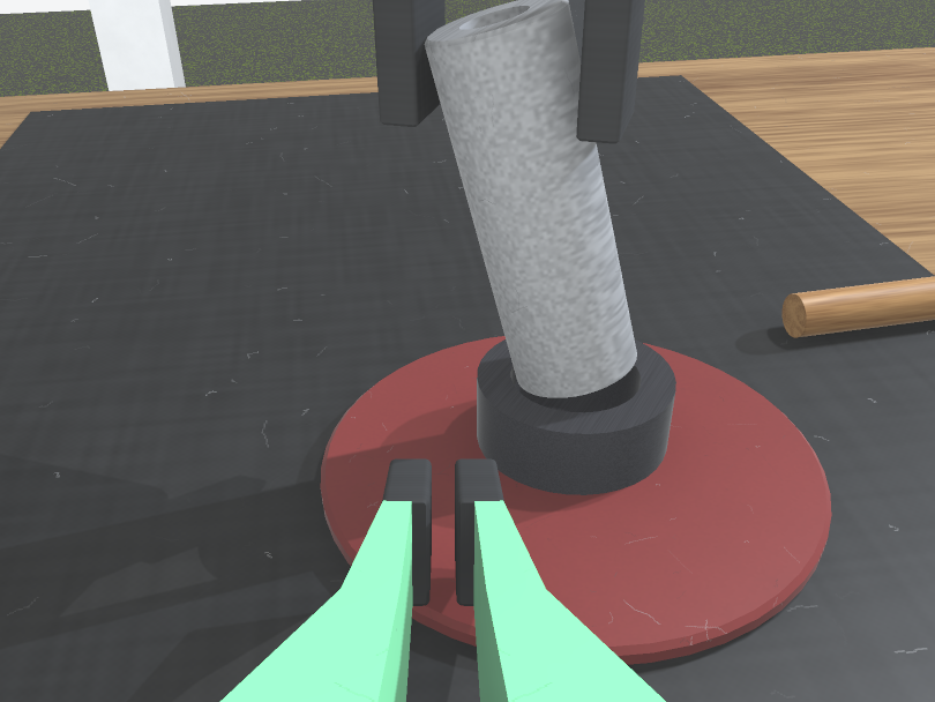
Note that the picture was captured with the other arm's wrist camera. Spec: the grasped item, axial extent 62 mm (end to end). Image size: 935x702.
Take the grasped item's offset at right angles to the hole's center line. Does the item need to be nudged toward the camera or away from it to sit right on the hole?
Away from it

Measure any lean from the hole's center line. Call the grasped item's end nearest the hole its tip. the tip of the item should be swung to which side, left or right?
left
